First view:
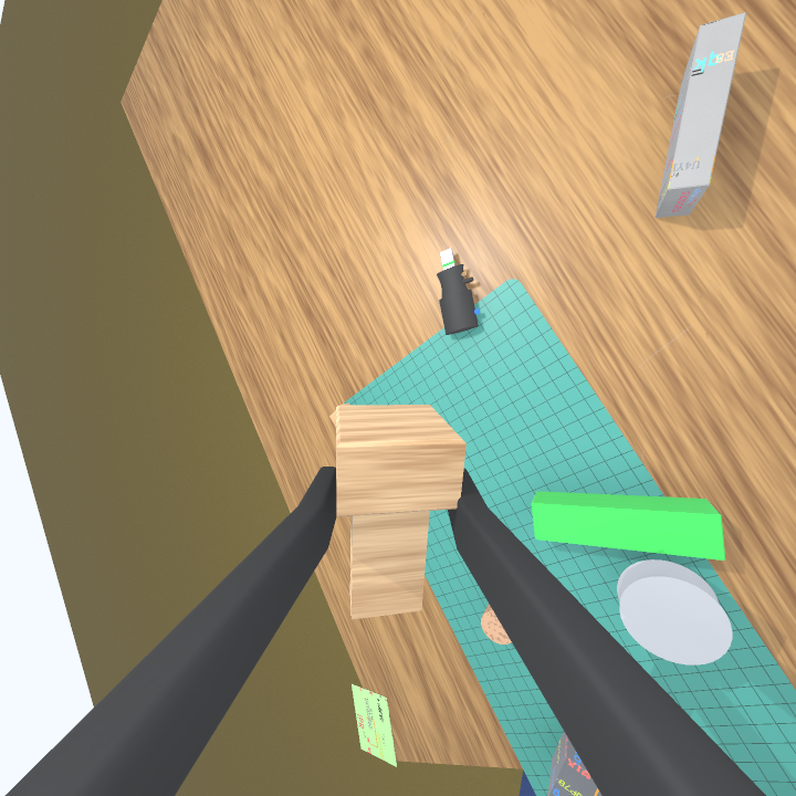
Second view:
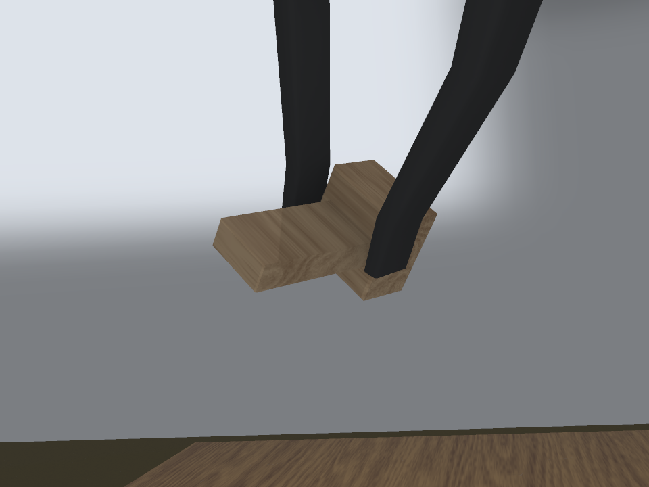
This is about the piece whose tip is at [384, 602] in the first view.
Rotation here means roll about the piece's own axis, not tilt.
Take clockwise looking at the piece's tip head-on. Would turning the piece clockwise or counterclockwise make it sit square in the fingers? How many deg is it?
10° counterclockwise
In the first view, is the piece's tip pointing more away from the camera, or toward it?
Away
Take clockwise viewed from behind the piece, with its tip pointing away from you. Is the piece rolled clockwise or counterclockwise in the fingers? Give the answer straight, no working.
Counterclockwise
